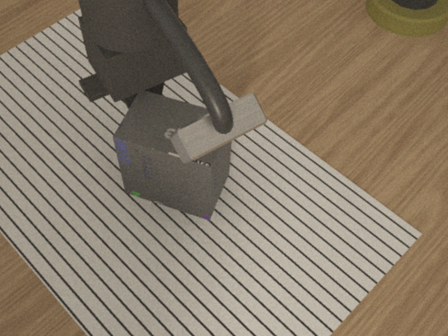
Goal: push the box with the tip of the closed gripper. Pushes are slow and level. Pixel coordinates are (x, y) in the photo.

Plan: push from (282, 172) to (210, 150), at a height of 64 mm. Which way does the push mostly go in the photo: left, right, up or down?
left

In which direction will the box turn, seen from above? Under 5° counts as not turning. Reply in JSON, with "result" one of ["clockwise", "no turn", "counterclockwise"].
{"result": "no turn"}
